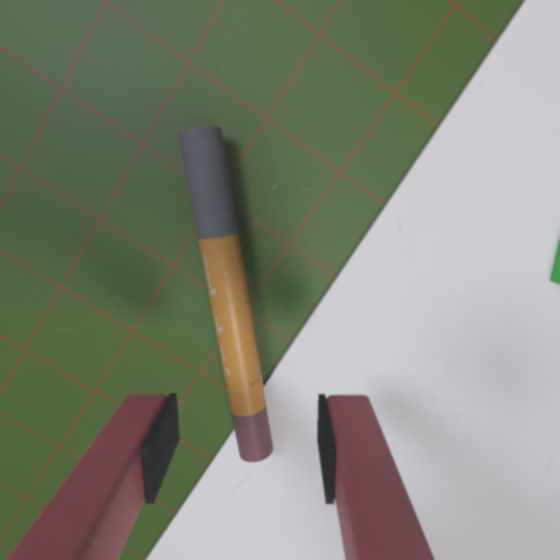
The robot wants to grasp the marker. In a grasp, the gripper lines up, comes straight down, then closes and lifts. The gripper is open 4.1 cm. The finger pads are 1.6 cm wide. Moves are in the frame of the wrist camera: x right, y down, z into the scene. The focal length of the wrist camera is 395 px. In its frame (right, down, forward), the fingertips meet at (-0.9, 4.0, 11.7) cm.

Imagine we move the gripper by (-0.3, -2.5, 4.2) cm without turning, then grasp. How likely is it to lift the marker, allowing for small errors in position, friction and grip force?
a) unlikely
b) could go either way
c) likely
a
